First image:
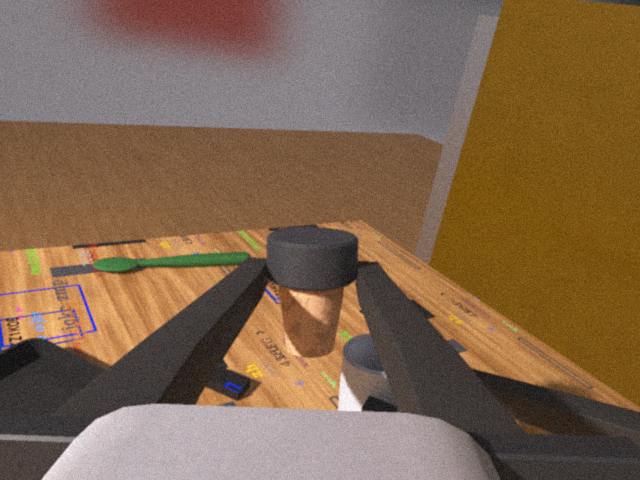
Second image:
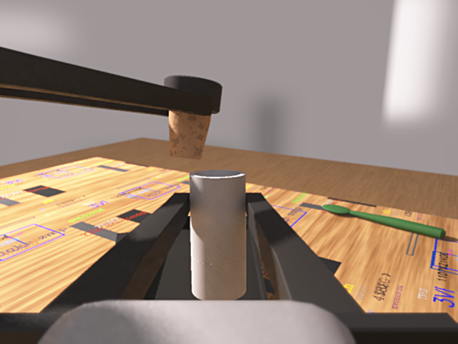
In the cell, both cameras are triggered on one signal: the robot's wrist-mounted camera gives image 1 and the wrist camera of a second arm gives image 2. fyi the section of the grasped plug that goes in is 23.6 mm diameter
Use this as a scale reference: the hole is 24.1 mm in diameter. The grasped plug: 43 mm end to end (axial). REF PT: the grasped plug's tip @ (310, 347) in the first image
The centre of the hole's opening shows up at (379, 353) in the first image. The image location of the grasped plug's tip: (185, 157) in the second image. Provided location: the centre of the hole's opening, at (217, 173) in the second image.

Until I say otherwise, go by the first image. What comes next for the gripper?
Tilt the grasped plug's rear end 2° right and 9° toward the camera, pivoting on its tip. Shift the grasped plug 27 mm right and 10 mm away from the camera. Then slide it straight in.

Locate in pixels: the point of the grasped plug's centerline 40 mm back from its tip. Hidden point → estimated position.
(312, 244)

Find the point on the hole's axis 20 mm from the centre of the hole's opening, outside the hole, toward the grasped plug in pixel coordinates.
(384, 308)

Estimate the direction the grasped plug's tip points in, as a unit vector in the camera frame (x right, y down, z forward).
[-0.03, 0.98, 0.22]

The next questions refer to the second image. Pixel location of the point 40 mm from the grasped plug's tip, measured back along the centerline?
(193, 87)

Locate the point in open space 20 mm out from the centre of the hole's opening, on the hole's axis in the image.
(217, 134)

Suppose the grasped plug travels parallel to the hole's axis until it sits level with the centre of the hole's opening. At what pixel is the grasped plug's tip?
(185, 168)

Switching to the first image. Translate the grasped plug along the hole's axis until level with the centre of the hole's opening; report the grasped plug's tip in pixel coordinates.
(309, 361)
